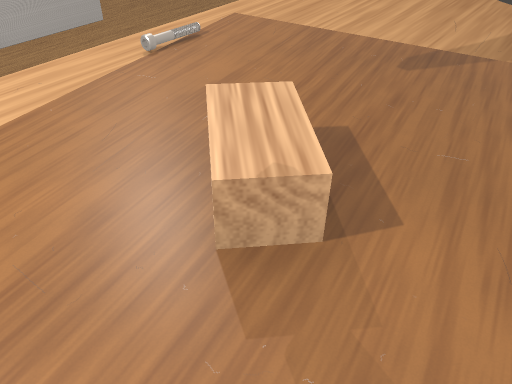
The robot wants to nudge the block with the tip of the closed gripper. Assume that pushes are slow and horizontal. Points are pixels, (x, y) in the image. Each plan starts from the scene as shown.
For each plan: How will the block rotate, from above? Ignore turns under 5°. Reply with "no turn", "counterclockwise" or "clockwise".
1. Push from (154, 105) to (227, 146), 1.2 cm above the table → clockwise
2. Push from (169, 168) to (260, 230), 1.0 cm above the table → counterclockwise
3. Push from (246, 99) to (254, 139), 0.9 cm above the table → no turn
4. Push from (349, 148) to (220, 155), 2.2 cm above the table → clockwise
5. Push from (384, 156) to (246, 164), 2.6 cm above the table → clockwise
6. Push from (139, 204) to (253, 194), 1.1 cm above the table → counterclockwise
